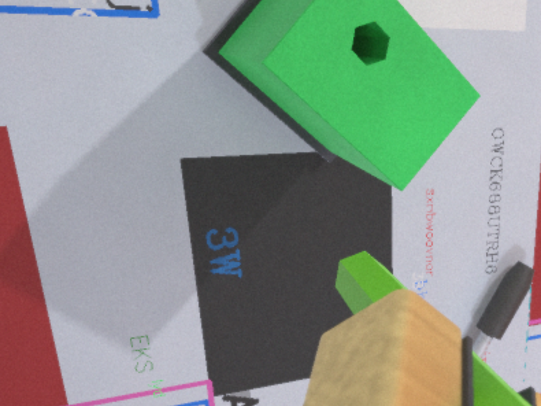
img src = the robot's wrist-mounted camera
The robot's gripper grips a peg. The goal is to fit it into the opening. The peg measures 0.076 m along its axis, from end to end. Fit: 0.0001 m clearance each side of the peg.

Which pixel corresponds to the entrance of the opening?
(370, 43)
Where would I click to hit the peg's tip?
(359, 275)
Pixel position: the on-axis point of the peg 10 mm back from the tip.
(372, 291)
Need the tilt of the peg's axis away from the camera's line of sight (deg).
18
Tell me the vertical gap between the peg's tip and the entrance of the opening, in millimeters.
44
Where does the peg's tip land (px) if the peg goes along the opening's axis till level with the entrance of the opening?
(295, 212)
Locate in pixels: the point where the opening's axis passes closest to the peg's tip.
(464, 50)
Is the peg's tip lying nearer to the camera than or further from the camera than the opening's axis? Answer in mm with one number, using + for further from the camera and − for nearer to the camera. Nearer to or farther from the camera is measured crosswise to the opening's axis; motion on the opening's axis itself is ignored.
-1
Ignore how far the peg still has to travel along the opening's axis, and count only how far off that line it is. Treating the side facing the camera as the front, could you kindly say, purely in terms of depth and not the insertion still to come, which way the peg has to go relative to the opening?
Toward the back
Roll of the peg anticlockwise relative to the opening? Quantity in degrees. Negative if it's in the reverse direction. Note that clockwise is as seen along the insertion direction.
0
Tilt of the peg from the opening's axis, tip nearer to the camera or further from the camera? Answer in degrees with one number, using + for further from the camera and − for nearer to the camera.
8
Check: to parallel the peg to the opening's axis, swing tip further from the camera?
No
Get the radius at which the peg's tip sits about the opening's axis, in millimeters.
40
